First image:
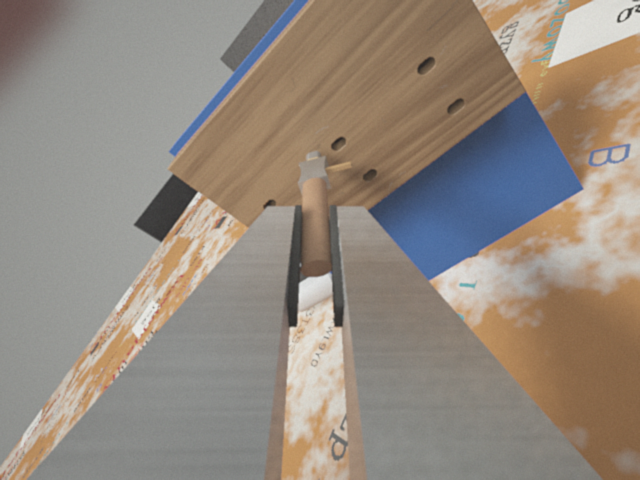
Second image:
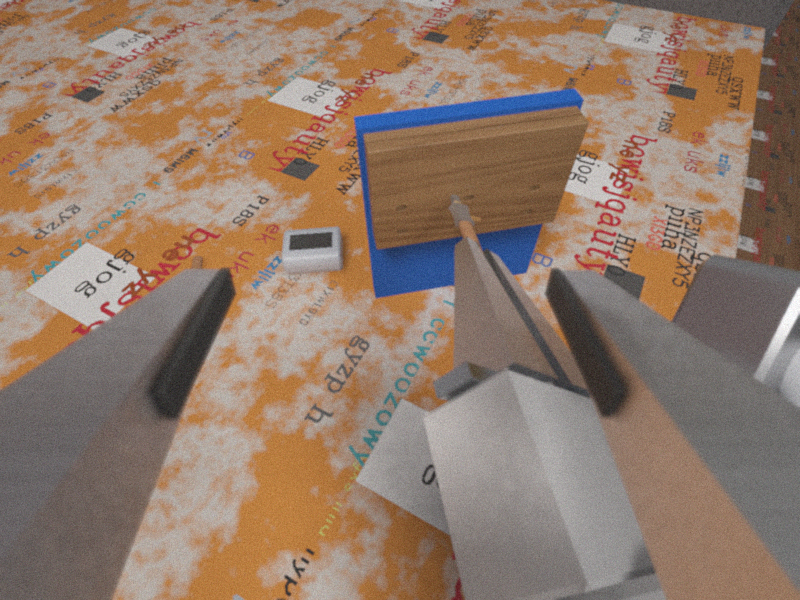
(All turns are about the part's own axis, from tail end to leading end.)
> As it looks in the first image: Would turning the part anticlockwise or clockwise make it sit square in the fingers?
clockwise

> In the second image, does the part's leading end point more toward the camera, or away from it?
away
